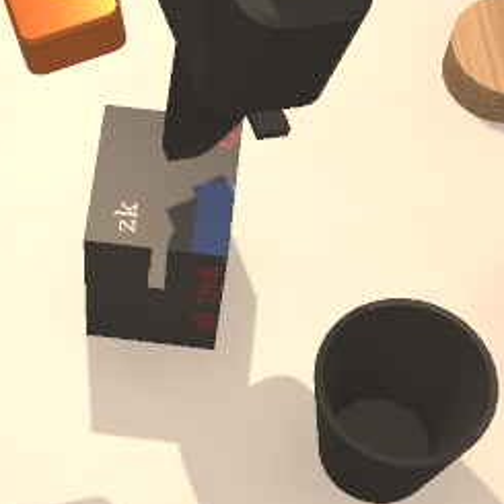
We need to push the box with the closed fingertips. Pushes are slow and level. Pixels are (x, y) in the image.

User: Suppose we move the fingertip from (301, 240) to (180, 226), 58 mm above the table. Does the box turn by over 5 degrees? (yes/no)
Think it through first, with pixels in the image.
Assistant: In the image, it goes mostly left.
The center of mass is at (161, 231). Projected to the push's height, it's at (162, 222).
The push's line passes through the center of mass.
Pushing left, through the center of mass, slides it with almost no turn.
Answer: no
